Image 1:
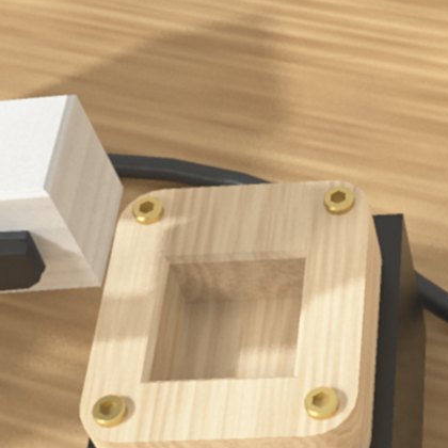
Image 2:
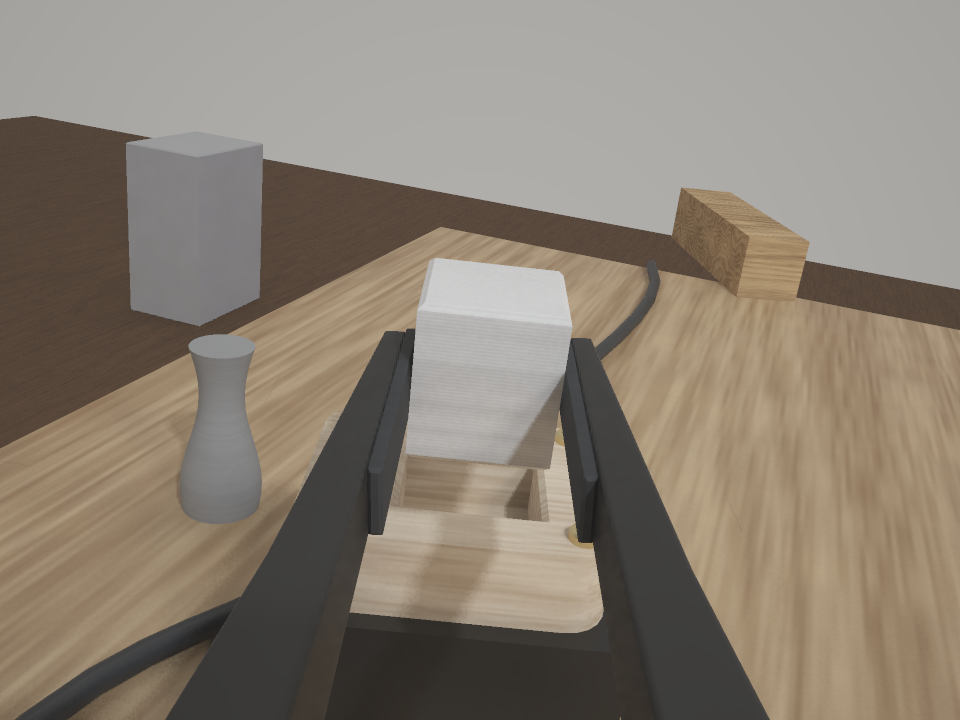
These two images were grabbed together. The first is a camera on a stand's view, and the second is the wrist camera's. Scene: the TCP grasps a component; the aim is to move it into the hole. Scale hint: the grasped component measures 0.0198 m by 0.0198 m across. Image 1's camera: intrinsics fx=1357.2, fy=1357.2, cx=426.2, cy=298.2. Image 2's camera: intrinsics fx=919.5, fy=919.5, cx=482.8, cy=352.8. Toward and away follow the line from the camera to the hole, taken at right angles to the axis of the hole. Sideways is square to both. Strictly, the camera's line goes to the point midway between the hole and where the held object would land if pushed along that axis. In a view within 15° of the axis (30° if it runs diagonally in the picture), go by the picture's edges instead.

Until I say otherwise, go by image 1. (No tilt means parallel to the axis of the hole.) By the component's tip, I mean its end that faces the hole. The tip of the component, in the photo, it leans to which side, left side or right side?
right

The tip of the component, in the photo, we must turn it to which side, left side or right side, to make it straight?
left

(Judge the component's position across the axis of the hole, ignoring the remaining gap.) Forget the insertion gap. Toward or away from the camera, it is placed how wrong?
Too far away from the camera

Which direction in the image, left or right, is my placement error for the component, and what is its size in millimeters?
Left, 20.4 mm

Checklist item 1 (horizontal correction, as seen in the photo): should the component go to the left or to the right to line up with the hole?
Right
